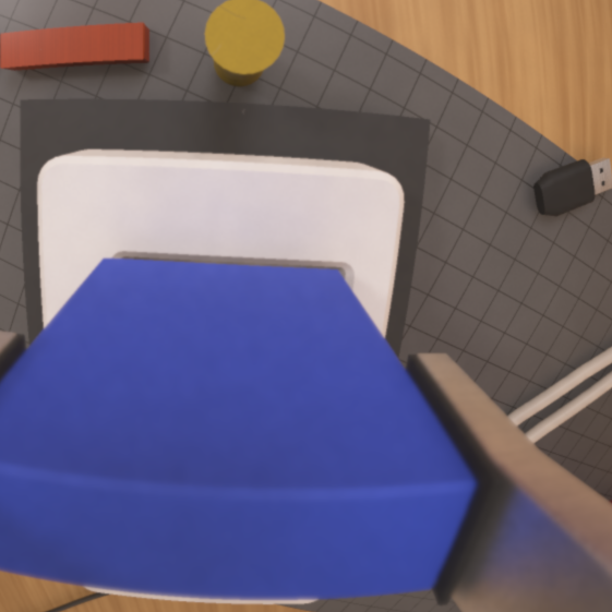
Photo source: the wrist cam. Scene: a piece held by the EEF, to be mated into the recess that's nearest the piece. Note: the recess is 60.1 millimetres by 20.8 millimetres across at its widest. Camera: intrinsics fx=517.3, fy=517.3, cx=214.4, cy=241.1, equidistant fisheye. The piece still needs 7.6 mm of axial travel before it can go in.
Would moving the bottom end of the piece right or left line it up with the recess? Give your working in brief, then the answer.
Leading end at [218, 299], recess at [230, 302]
Gap along the axis ≈ 7.6 mm
Pushed straight in, it lands at [219, 289]
Its miss has a component of 11.7 px left
Scale that way ≈ 3.84 px/mm
Offset = 11.7 / 3.84 = 3.0 mm
Final answer: Right
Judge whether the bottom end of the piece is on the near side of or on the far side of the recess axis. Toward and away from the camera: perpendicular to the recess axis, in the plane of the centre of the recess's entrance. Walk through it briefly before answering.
Leading end at [218, 299], recess at [230, 302]
Gap along the axis ≈ 7.6 mm
Pushed straight in, it lands at [219, 289]
Its miss has a component of 12.8 px to the near side
Scale that way ≈ 3.61 px/mm
Offset = 12.8 / 3.61 = 3.5 mm
Final answer: Near side
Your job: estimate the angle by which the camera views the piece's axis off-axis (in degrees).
20°
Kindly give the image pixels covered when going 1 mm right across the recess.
3.8
